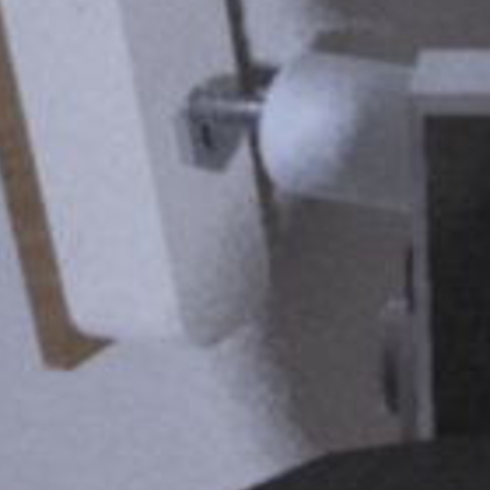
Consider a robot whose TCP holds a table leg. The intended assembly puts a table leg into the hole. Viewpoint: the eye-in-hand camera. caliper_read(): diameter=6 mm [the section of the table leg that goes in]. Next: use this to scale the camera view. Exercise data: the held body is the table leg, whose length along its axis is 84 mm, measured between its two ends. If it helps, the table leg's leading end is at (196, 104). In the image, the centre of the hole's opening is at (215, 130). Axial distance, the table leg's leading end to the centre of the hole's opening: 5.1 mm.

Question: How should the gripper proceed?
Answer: Swing the table leg's rear end 7° up in the image, pivoting on its leading end. Move the table leg 4 mm down in the image and 11 mm away from the camera. Then guide it straight in.
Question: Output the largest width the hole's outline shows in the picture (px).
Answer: 44 px
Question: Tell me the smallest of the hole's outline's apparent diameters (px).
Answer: 28 px
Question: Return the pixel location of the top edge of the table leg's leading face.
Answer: (198, 86)
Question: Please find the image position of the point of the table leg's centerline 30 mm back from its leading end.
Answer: (354, 130)
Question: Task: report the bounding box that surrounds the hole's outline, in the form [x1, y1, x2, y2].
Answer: [201, 108, 229, 152]
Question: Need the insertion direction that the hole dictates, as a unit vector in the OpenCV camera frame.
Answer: [-0.92, -0.02, 0.39]
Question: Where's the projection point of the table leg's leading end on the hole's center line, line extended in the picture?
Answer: (239, 130)
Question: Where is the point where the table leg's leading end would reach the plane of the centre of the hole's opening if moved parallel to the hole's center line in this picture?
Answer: (170, 104)
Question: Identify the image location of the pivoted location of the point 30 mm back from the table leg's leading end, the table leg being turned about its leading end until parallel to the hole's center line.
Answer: (358, 106)
